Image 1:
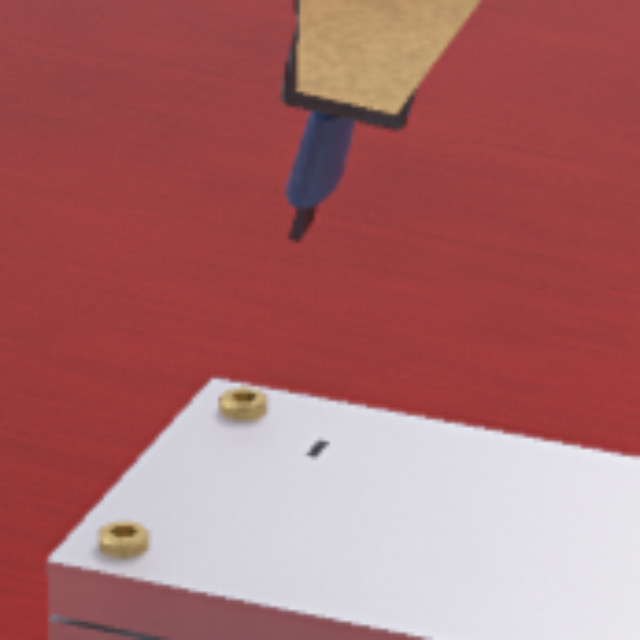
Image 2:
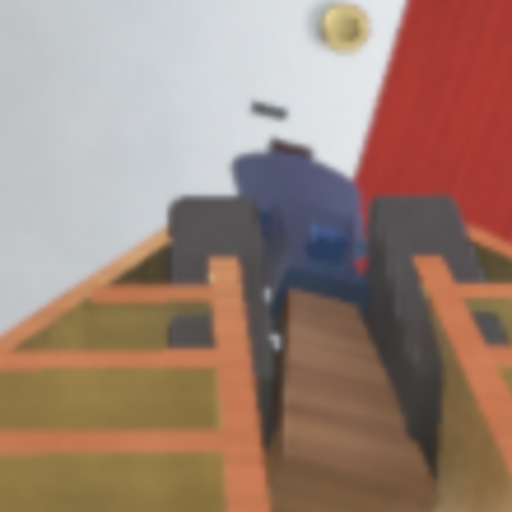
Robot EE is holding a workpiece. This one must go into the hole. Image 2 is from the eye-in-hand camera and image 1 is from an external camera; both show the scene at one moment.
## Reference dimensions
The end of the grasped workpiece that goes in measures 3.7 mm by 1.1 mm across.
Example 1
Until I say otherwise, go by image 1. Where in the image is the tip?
(300, 231)
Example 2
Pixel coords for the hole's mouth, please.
(317, 448)
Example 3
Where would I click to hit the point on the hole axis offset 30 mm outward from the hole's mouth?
(325, 167)
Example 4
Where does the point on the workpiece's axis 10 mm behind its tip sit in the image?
(323, 148)
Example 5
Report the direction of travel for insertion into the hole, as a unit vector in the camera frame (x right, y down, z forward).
[-0.02, 0.84, 0.54]
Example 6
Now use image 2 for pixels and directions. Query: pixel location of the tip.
(289, 147)
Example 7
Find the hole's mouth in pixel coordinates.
(269, 111)
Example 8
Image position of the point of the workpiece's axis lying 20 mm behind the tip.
(309, 262)
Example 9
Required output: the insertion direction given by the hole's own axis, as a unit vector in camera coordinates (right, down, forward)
[-0.22, -0.23, 0.95]
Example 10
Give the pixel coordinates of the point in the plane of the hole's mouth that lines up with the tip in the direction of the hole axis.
(211, 95)
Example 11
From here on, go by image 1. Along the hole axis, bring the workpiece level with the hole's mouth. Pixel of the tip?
(294, 474)
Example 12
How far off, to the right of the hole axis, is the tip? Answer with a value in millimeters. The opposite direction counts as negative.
-2
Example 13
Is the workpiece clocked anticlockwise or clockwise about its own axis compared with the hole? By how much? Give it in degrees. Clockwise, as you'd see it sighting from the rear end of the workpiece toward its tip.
Hard to tell from this view: probably between 21.0 degrees clockwise and 10.0 degrees anticlockwise. I'd look again from closer, or from another side.
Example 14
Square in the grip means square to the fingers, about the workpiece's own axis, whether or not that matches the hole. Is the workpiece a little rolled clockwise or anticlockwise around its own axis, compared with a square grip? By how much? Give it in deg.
Can't tell exactly from this view: somewhere between 29.0 degrees clockwise and 1.0 degrees anticlockwise. A closer look or another angle would help.
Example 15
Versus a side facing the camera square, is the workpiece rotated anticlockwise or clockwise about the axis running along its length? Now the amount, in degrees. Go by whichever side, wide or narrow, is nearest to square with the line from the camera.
Unclear from this view: somewhere between 19.0 degrees clockwise and 25.0 degrees anticlockwise. I'd look again from closer, or from another side.
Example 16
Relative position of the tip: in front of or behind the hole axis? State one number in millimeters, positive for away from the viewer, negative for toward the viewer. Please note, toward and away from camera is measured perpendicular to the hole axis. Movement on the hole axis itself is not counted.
-6
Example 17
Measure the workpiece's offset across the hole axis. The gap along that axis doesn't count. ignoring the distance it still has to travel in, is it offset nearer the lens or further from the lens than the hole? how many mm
nearer the lens, 6 mm
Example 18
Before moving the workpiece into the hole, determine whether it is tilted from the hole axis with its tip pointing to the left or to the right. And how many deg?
left, 11.5 degrees
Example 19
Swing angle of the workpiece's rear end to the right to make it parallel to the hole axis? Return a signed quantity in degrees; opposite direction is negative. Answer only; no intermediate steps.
-11.5
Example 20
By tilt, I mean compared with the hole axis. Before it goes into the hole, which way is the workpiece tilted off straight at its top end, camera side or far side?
Camera side
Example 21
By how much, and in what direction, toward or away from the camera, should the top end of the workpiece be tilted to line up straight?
13.6° away from the camera
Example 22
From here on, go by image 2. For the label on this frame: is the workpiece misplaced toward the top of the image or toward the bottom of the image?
Top
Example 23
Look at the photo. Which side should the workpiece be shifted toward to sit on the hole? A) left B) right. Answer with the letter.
B
